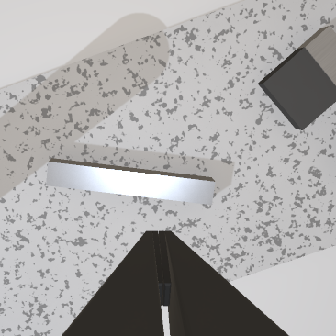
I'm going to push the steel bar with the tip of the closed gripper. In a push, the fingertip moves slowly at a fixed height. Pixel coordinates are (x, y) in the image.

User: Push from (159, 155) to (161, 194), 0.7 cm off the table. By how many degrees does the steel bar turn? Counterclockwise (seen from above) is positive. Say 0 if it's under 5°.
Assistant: -23

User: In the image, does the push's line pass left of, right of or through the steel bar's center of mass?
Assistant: Right of it

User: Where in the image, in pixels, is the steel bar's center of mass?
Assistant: (131, 181)

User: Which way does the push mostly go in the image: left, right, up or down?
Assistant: down
